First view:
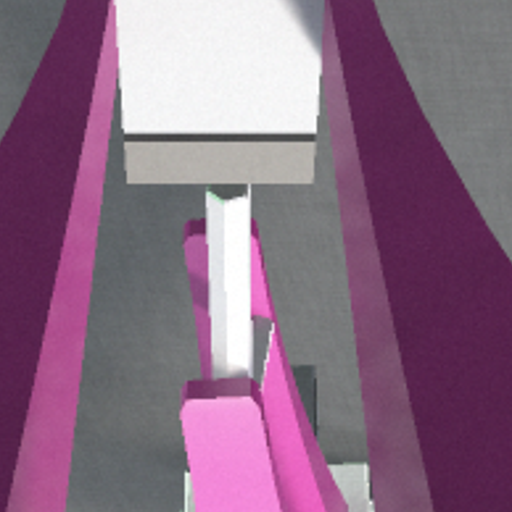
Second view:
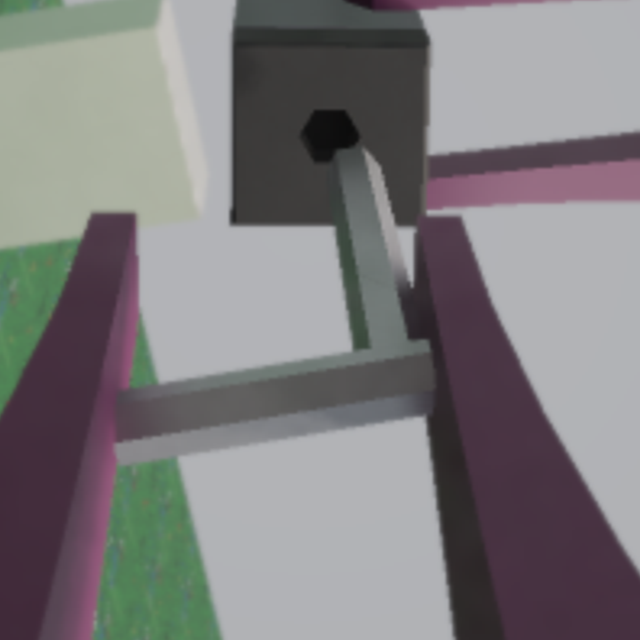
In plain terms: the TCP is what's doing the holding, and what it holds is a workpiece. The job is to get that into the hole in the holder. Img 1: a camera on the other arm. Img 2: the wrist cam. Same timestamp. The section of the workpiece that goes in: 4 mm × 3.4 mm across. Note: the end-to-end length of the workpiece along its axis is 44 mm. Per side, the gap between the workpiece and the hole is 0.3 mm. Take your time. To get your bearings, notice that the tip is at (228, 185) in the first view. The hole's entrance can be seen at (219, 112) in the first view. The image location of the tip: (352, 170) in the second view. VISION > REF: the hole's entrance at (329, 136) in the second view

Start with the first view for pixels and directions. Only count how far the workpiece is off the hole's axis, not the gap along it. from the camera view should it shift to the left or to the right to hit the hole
to the left
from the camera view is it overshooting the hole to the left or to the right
to the right
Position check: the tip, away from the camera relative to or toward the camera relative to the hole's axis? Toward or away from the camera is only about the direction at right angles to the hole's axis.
toward
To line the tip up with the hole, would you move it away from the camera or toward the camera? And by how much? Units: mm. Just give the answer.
1.5 mm away
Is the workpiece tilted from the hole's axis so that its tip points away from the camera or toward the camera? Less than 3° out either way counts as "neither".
neither
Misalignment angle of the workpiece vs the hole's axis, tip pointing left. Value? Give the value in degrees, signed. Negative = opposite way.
1
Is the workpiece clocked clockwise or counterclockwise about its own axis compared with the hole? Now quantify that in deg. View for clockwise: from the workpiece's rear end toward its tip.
10° counterclockwise
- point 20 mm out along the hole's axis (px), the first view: (219, 255)
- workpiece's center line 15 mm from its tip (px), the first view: (230, 289)
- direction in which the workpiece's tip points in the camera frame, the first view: [-0.02, -0.73, -0.68]
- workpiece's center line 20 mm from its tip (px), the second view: (369, 252)
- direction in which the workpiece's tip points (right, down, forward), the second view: [-0.03, -0.28, 0.96]
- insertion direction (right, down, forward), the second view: [-0.01, -0.26, 0.97]
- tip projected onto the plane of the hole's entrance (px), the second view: (349, 145)
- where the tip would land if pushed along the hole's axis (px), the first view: (228, 127)
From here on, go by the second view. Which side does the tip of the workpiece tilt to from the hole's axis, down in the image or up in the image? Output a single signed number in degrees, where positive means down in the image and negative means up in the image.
-1
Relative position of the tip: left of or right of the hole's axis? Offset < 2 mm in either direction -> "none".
none
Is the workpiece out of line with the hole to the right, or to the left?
right
